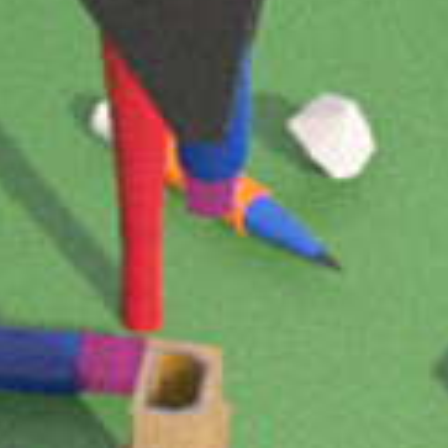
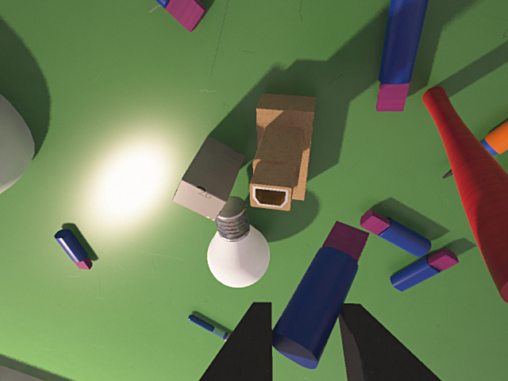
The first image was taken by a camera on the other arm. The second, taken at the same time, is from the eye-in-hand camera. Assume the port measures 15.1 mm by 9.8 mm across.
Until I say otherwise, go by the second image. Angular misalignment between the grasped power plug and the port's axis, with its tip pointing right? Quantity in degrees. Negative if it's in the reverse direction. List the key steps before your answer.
Tip at [350, 233]
50 mm back along its center line: [302, 330]
If it were straight, that would be at [356, 350]
The difference has a component of 54.6 px left
At about 3.17 px/mm, that's 54.6 / 3.17 = 17.2 mm
Its back end leans asin(17.2 / 50) = 20° that way, so its tip points right
So: +20

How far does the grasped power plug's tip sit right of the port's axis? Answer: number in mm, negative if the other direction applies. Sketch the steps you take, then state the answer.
Tip at [350, 233], port at [270, 197]
Gap along the axis ≈ 16.9 mm
Pushed straight in, it lands at [349, 207]
Its miss has a component of 80.1 px right
Scale that way ≈ 2.08 px/mm
Offset = 80.1 / 2.08 = 38.5 mm
So: +38.5

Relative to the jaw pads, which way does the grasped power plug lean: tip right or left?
right

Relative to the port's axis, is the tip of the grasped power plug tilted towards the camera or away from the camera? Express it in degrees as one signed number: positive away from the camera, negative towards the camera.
+1
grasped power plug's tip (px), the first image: [215, 186]
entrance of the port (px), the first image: [177, 381]
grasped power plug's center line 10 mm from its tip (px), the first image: [214, 162]
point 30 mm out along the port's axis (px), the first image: [180, 274]
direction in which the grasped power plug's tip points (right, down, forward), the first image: [0.06, 0.29, 0.95]
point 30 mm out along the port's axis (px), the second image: [258, 244]
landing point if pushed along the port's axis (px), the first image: [212, 245]

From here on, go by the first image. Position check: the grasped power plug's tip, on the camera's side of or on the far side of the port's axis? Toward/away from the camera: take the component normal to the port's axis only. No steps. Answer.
far side

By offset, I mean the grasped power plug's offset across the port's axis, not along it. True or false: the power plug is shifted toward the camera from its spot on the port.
False

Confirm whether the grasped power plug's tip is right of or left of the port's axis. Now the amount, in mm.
6.1 mm right
